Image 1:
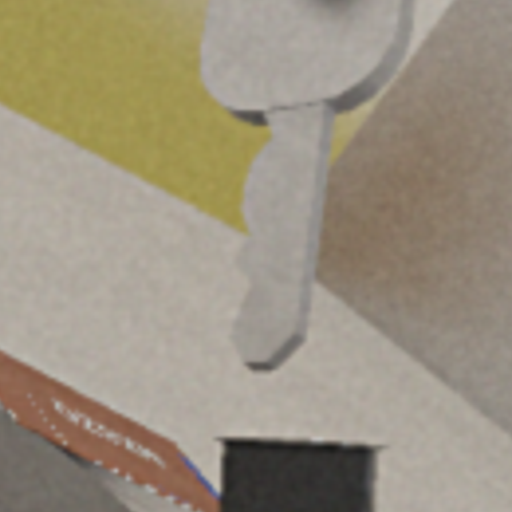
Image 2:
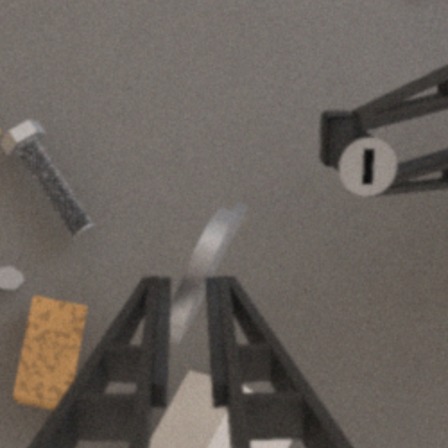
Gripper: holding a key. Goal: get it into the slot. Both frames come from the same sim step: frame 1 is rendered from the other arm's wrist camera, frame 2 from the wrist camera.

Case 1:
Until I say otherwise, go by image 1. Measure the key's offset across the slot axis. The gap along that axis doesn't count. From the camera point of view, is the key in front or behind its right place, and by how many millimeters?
Behind, 33.7 mm

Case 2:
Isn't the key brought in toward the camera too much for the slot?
No

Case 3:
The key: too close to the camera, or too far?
Too far

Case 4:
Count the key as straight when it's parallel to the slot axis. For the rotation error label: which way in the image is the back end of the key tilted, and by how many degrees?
Right, 4°

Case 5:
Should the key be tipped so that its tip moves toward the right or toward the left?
Its tip should move toward the right.

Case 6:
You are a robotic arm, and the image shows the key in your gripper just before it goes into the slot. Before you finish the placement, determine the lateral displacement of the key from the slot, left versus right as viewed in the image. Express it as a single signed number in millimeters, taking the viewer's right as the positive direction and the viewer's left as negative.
-4.1 mm

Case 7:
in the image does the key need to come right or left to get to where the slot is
right

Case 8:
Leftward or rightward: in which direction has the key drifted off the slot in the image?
Leftward

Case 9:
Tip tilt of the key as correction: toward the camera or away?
As correction, the tip should be tilted 16° away from the camera.

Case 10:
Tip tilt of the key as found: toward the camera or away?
As found, the tip is tilted 16° toward the camera.
